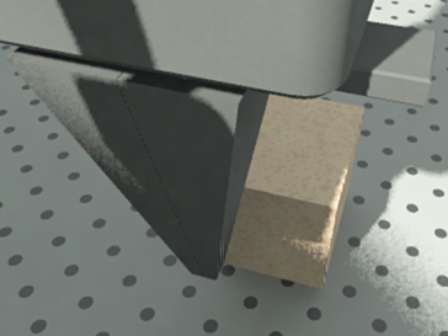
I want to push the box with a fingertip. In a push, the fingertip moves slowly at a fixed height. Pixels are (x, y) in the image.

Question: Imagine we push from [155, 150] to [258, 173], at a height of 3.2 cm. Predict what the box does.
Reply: It slides along with almost no turn.
